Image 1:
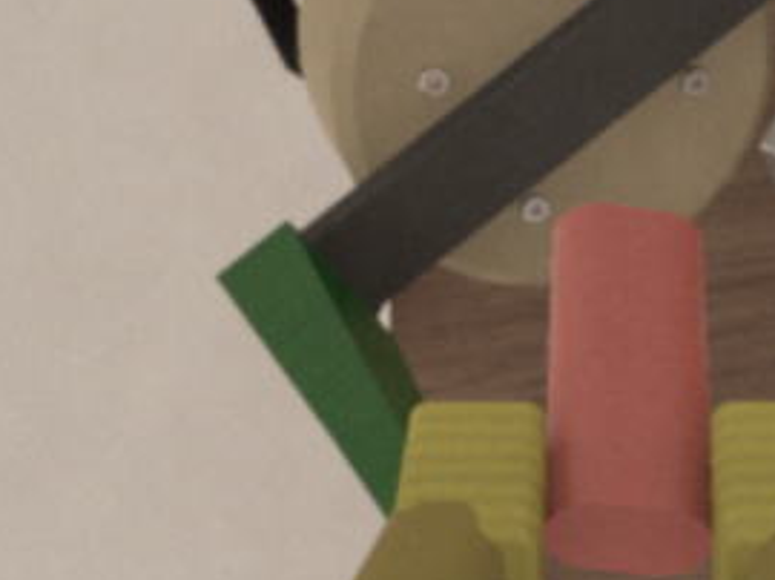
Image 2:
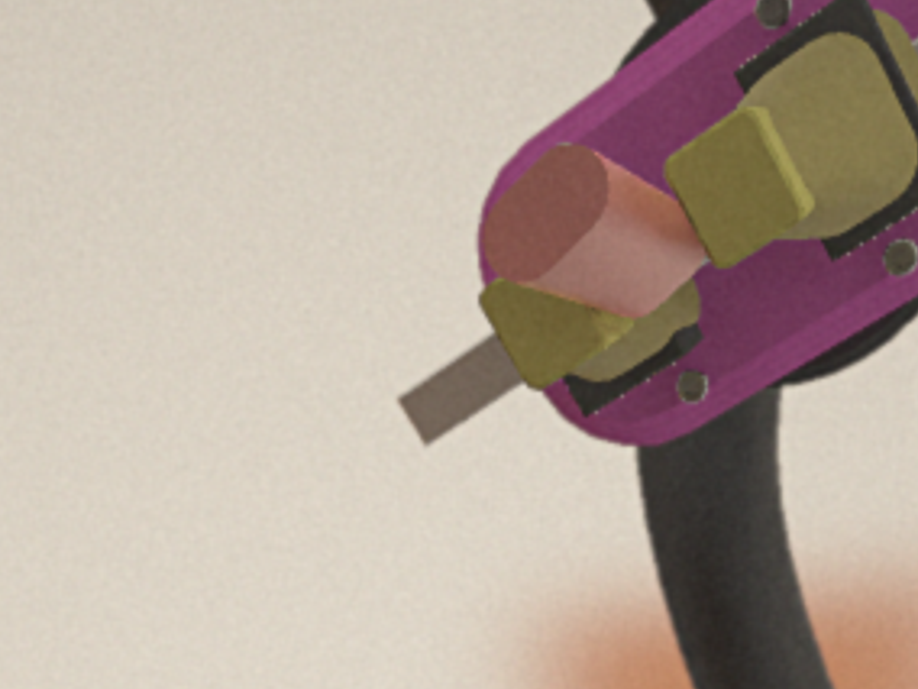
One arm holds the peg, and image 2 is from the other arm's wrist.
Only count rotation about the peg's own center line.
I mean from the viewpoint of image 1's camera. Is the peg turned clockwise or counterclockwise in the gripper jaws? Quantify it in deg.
10° clockwise
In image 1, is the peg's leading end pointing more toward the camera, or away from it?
Away
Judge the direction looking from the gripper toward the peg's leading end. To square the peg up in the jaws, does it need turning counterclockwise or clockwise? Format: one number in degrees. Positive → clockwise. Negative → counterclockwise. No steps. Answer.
-10
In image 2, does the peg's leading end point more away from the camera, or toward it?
Toward
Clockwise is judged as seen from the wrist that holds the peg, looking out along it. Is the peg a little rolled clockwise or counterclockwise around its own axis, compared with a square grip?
Clockwise
